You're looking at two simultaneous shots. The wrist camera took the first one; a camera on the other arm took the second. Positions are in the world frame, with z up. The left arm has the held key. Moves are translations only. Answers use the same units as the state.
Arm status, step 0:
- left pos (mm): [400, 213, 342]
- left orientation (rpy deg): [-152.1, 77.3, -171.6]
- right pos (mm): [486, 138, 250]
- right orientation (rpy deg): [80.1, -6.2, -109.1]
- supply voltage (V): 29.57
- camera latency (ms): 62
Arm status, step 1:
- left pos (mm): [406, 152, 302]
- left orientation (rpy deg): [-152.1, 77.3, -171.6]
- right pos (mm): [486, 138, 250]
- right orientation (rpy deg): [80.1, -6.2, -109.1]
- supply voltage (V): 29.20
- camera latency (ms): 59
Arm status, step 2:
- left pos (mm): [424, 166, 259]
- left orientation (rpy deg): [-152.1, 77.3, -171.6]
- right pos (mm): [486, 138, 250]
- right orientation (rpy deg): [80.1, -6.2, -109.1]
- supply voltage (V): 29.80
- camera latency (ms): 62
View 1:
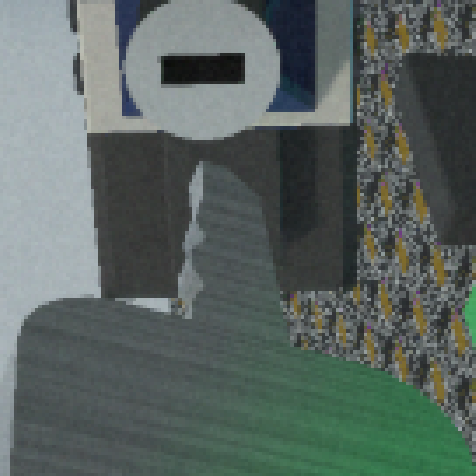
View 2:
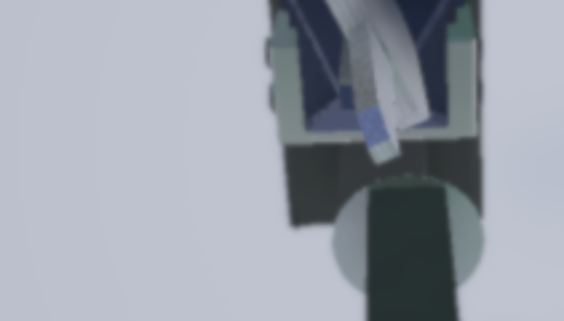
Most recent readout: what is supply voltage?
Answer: 29.80 V
